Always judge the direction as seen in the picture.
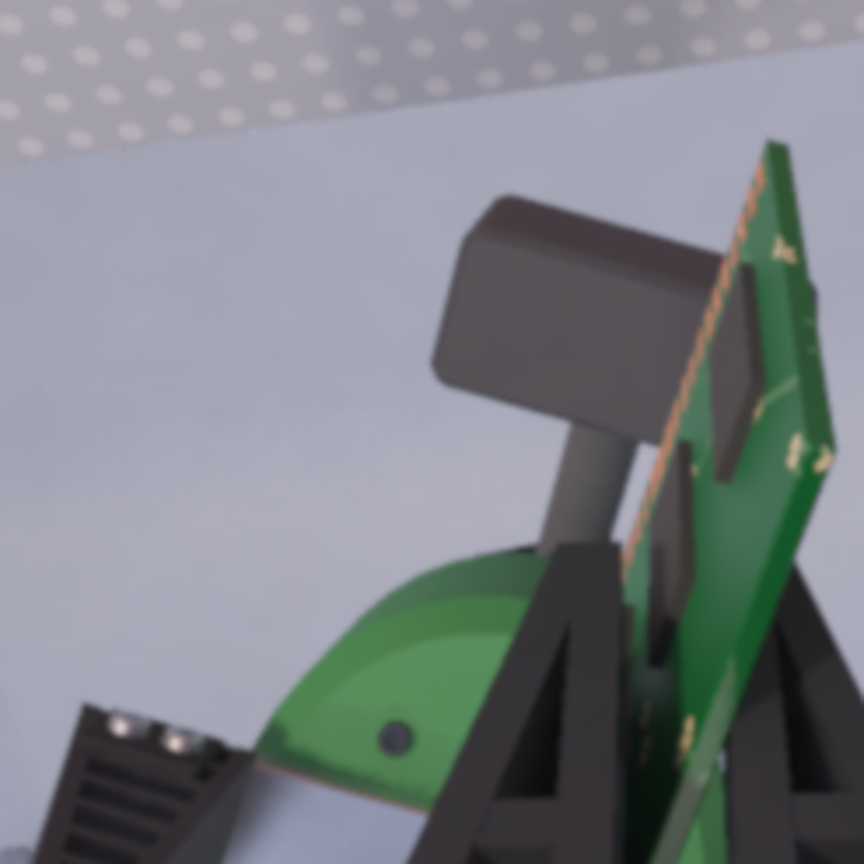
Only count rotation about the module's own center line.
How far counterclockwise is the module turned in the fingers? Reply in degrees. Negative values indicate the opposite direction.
-17
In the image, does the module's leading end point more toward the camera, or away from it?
away
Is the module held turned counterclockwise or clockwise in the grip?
clockwise
